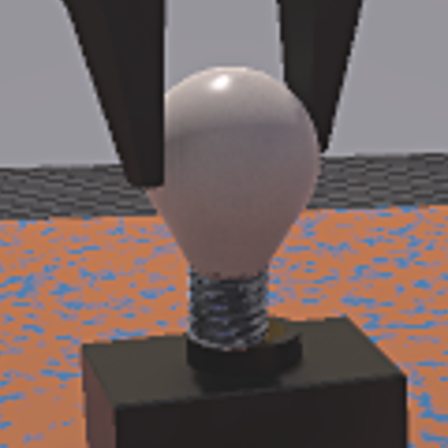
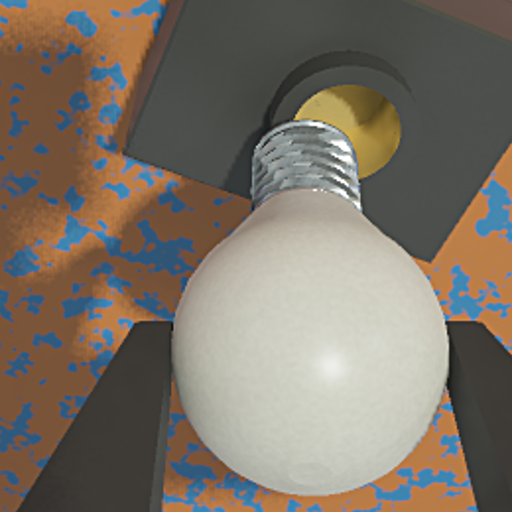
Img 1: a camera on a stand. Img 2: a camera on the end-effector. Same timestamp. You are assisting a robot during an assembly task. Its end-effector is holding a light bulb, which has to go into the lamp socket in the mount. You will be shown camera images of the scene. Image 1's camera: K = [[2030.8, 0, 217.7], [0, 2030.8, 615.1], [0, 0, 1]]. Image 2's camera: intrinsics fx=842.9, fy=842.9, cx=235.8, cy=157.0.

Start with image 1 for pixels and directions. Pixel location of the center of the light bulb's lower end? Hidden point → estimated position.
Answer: (226, 333)
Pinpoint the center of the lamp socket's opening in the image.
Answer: (243, 331)
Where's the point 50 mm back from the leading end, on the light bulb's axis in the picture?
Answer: (231, 99)
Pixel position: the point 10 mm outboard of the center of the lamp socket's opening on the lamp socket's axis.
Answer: (241, 284)
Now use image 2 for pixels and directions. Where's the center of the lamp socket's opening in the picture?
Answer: (345, 134)
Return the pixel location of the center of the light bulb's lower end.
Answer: (304, 157)
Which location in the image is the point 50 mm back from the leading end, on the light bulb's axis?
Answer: (309, 432)
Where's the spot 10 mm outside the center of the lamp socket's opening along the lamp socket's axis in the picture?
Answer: (353, 166)
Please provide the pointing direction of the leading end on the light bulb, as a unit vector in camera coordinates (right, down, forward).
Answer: [0.05, -0.64, 0.76]
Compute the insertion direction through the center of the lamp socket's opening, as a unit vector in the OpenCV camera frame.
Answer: [0.00, -0.50, 0.86]
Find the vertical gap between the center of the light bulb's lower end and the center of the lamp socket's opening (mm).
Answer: 2 mm
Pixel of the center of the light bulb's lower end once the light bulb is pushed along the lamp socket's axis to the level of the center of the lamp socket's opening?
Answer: (304, 153)
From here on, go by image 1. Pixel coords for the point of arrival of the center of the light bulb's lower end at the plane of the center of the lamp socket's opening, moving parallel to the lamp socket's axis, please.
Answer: (227, 341)
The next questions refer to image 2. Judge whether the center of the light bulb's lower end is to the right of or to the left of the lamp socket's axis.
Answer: left
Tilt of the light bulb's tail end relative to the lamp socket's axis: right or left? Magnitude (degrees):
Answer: left, 5.0 degrees
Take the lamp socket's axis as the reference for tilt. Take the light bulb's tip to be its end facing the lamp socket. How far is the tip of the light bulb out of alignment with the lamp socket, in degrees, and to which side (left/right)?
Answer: 5.0 degrees, right
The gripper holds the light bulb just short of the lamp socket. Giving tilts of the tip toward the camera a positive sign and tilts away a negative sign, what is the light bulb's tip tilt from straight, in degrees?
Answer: +9.0°
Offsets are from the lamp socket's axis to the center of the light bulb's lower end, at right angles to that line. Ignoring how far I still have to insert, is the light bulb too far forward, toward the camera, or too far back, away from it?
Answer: It's too far back.
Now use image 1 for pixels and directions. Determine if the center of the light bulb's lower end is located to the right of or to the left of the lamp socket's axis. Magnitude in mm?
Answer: left, 3 mm
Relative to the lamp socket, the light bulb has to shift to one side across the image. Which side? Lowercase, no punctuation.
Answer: right
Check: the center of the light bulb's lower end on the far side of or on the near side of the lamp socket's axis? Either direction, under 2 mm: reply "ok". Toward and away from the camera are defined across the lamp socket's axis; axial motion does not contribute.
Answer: near side
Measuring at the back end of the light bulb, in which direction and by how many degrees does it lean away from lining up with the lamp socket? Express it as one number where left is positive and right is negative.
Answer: -3.1°
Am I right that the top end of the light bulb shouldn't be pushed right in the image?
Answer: Yes
